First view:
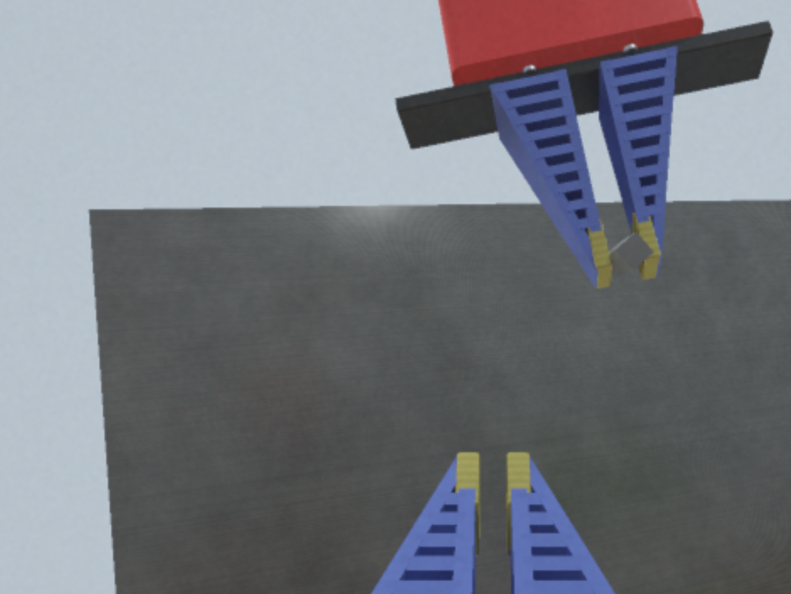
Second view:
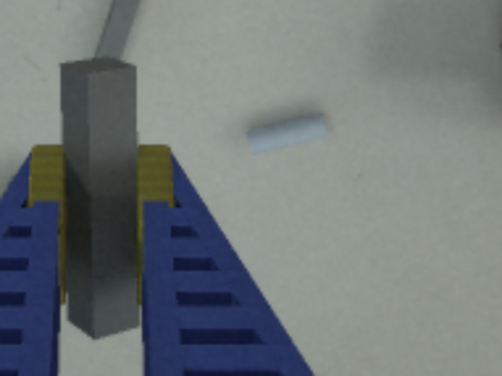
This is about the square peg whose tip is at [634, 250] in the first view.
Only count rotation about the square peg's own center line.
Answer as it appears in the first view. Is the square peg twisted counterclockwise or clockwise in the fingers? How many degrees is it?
counterclockwise, 30.7 degrees
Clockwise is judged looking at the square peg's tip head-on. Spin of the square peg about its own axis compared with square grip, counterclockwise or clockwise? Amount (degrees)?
counterclockwise, 30.7 degrees
